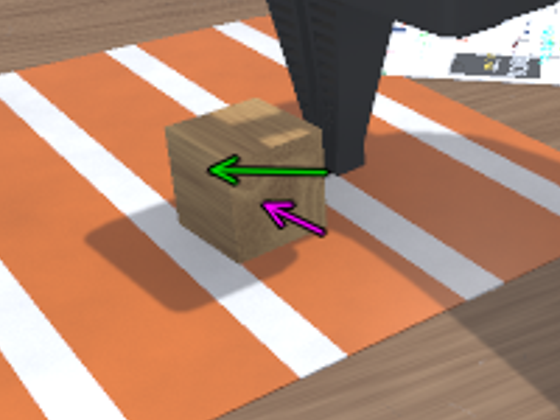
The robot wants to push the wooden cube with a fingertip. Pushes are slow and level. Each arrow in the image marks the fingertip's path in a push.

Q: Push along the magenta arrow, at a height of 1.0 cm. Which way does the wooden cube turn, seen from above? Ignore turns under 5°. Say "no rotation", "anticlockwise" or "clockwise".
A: no rotation
